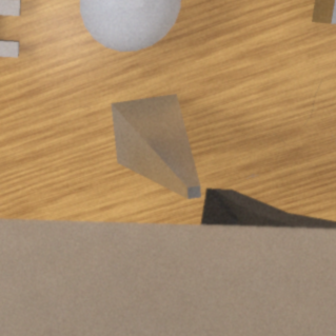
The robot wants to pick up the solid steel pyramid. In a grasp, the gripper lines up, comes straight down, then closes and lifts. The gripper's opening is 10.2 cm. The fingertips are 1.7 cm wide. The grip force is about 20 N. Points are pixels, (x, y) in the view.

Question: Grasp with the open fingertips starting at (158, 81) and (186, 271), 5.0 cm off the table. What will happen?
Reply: It's held firmly, and lifts cleanly.
